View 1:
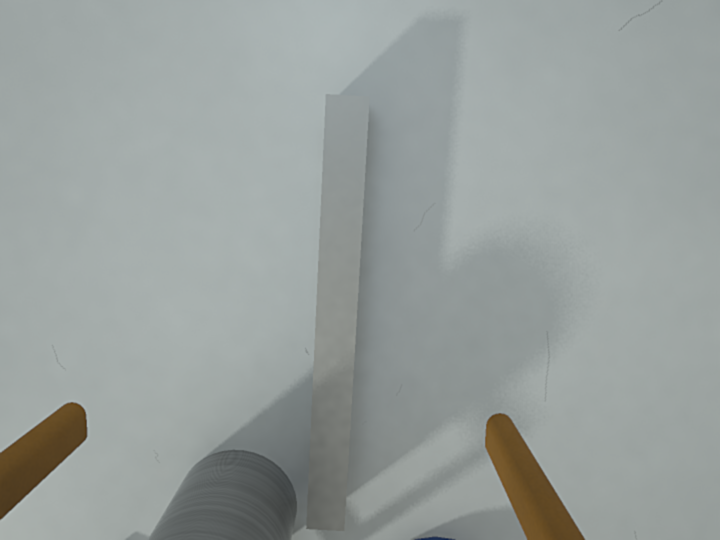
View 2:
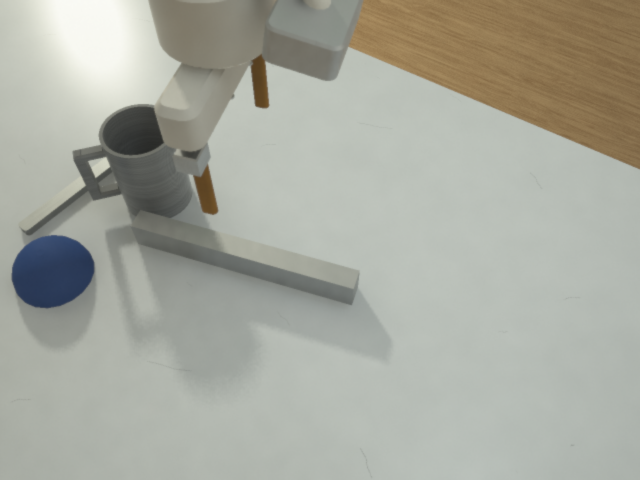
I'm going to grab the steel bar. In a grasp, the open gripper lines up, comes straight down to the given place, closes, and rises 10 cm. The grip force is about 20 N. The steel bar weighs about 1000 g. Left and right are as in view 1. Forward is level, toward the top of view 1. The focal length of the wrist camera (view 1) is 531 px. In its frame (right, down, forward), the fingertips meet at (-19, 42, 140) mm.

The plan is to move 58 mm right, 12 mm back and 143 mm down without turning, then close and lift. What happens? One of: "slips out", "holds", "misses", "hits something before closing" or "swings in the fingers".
hits something before closing

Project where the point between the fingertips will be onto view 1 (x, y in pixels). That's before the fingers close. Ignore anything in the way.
(433, 325)

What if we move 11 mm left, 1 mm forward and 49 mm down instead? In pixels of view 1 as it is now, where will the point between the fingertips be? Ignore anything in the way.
(273, 363)

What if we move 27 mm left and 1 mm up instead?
(184, 429)

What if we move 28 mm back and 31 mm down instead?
(301, 465)

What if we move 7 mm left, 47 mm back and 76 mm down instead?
(298, 448)
